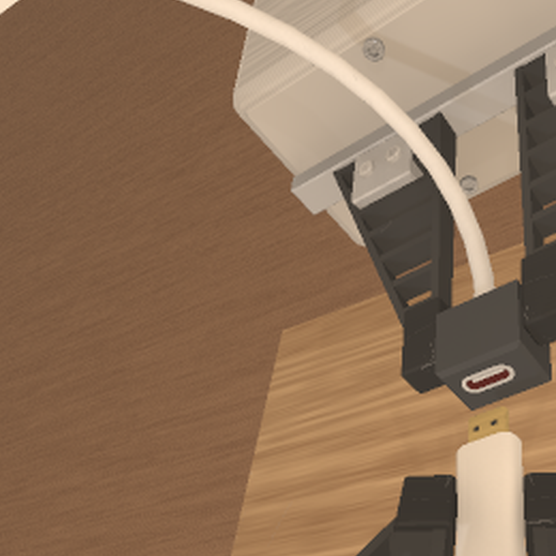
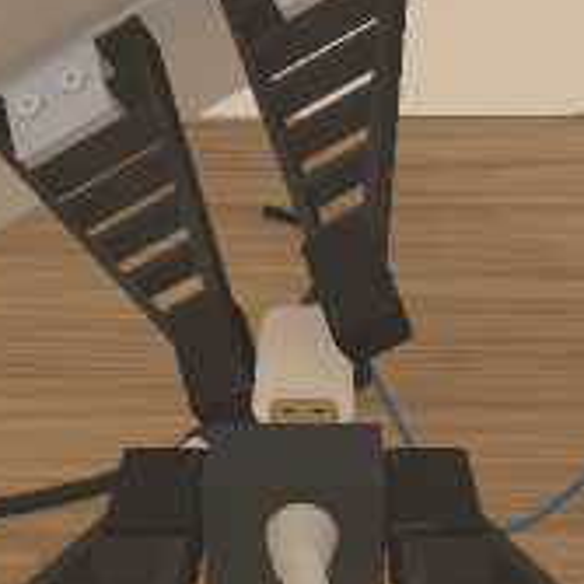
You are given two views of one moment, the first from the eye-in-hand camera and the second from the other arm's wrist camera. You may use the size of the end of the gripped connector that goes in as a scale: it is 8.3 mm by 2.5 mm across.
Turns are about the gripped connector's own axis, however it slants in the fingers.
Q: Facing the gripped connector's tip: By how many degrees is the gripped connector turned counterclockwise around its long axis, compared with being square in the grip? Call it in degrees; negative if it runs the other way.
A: -29
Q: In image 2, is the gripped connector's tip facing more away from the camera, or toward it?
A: Toward
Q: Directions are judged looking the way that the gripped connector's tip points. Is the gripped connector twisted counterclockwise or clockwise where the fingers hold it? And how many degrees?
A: 29° counterclockwise
